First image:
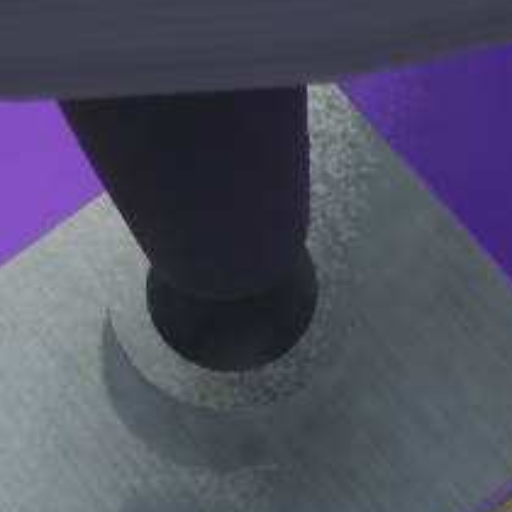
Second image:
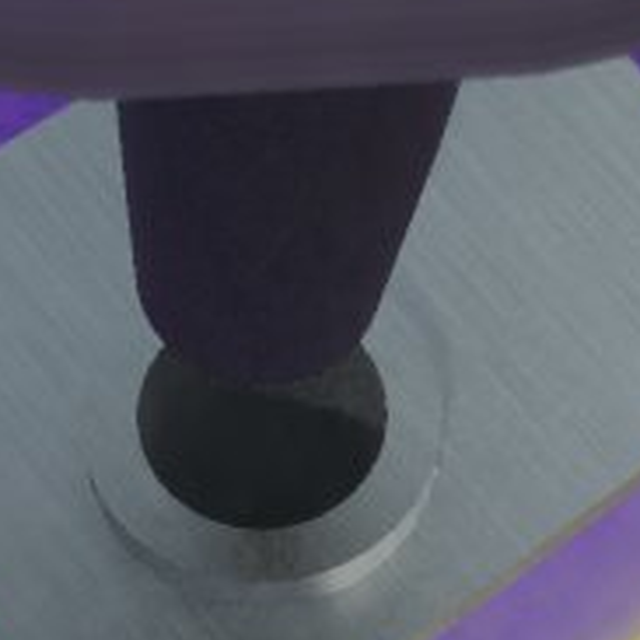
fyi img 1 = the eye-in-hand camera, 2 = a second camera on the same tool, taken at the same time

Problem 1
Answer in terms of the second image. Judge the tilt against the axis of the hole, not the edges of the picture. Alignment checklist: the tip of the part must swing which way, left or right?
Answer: right

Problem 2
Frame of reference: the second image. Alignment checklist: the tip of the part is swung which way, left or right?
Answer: left

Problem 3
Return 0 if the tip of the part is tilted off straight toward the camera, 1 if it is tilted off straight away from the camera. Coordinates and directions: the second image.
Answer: 1

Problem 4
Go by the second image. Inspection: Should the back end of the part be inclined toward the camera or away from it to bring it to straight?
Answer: The back end should be inclined 2.6° away from the camera.
